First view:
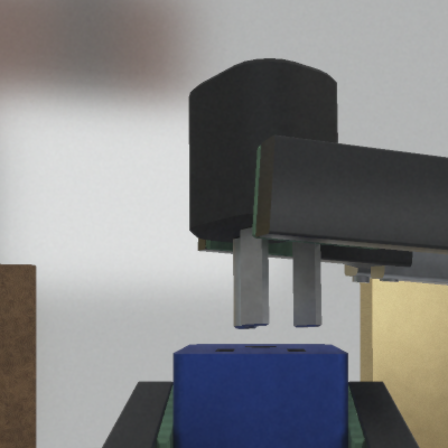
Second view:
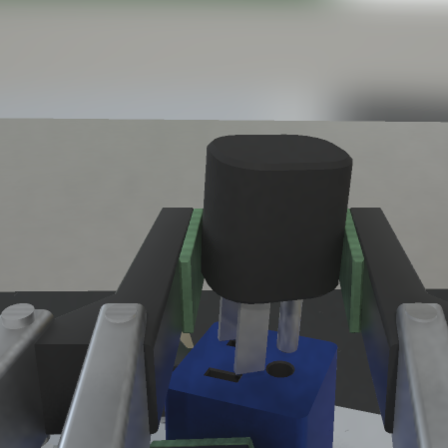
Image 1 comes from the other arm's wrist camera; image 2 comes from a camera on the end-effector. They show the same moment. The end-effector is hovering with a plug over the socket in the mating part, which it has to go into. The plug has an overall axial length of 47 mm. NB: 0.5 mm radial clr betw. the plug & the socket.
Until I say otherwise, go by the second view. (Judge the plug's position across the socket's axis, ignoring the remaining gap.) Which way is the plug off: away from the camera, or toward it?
toward

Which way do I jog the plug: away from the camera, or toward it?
away

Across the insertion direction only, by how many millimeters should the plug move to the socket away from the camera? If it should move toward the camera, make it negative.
+1 mm

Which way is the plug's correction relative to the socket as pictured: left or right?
Left

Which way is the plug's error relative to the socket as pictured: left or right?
Right

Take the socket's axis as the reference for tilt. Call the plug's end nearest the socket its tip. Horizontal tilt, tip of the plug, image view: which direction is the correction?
Right

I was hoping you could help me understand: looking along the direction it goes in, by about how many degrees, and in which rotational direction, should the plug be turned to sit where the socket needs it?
39° clockwise

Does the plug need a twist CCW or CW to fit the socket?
It needs a 39° twist CW.
